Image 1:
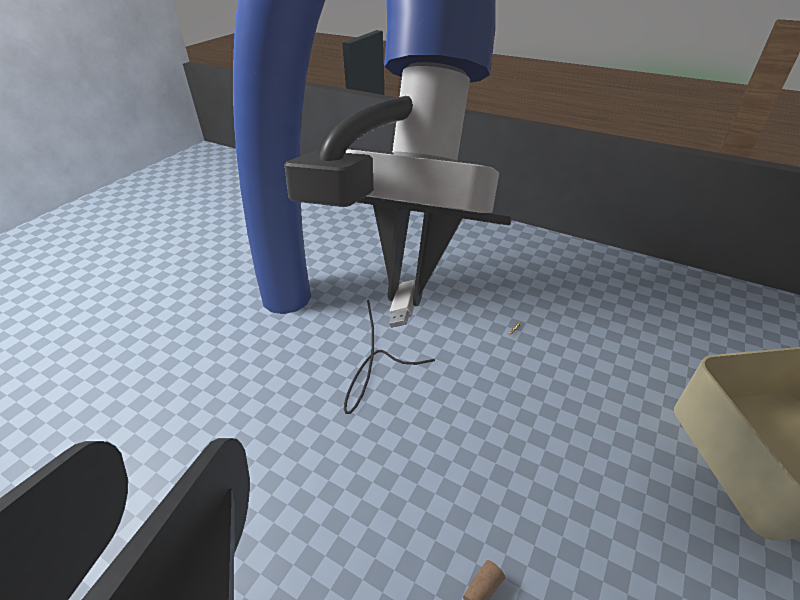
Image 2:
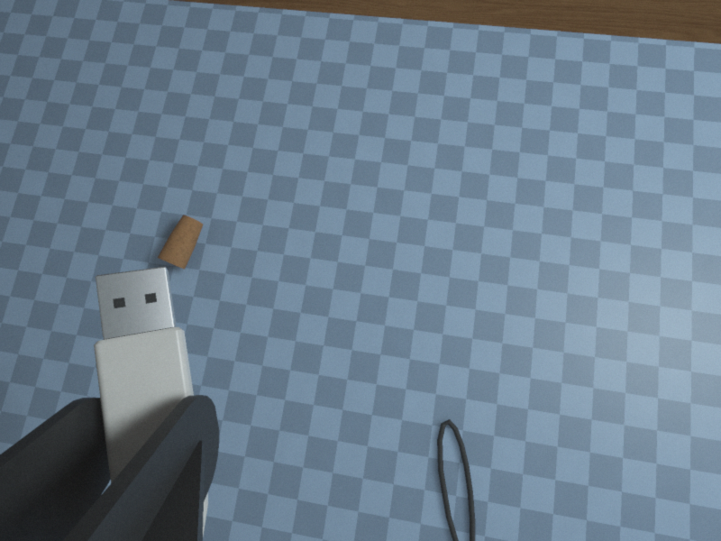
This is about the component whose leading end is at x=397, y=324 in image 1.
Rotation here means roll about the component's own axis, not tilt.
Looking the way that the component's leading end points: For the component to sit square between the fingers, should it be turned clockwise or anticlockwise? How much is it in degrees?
22° anticlockwise
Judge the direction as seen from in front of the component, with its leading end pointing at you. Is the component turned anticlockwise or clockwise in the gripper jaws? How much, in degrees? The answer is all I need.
22° anticlockwise
